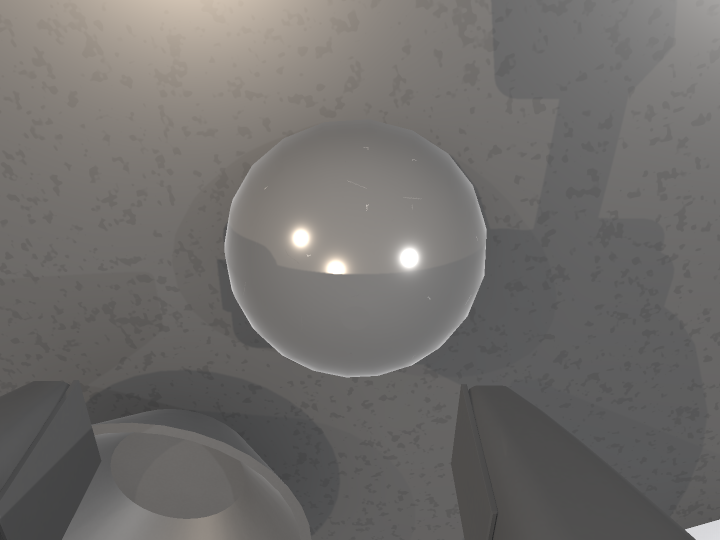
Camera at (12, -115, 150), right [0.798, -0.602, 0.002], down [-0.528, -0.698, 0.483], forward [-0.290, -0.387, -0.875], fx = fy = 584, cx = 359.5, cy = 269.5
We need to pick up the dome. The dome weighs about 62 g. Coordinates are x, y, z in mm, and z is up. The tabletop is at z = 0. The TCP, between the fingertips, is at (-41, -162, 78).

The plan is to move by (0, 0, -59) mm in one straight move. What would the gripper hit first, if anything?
The dome

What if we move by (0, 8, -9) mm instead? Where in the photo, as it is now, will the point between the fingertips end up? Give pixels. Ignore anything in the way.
(249, 358)

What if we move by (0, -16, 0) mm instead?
(335, 479)

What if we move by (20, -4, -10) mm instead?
(385, 346)

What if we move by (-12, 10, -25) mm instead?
(209, 330)

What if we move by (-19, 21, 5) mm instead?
(83, 419)

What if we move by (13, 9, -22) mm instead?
(309, 277)
